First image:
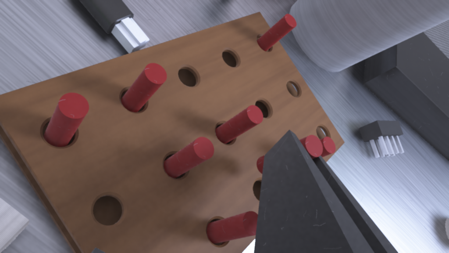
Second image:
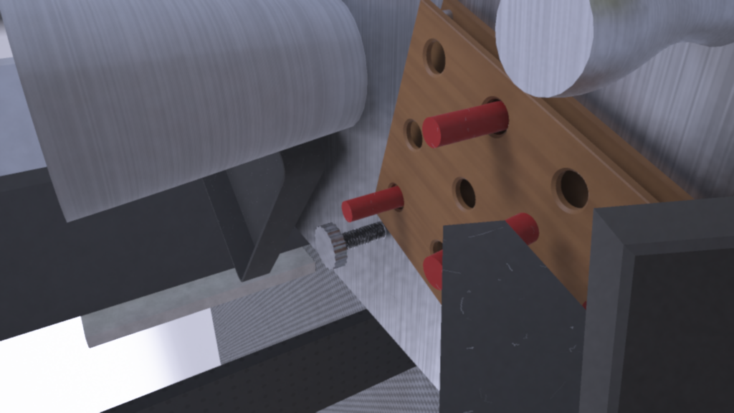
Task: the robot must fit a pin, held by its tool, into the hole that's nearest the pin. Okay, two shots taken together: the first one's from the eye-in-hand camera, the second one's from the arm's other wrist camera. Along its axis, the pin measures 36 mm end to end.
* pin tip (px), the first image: [264, 165]
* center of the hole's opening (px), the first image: [262, 190]
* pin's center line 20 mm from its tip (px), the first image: [289, 155]
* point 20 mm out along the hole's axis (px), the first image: [288, 181]
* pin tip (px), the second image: [526, 227]
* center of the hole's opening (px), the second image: [569, 191]
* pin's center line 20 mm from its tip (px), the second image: [478, 251]
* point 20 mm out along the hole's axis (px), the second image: [518, 208]
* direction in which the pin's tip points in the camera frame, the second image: [0.81, -0.32, 0.49]
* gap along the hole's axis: 11.2 mm
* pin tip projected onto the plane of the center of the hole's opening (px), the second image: [553, 217]
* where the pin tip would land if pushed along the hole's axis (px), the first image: [251, 171]
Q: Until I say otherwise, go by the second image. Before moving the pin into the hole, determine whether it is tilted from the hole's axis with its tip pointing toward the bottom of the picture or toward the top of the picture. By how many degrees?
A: 5 degrees up
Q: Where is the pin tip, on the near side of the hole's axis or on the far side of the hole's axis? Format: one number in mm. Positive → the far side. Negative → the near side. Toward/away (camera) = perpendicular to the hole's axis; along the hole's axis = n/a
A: 10.2
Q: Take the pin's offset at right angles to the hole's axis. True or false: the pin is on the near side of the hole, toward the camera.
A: False
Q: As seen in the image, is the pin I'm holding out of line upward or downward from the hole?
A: downward
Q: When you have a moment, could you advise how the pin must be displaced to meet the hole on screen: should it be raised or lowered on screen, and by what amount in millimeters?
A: Raised, 5.9 mm
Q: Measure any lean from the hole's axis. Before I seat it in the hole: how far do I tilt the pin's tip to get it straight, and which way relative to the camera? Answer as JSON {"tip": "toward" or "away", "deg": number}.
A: {"tip": "toward", "deg": 3}
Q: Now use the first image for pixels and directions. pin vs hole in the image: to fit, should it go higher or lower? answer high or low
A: low
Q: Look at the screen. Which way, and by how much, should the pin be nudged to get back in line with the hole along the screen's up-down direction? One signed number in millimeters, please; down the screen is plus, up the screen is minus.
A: +11.5 mm
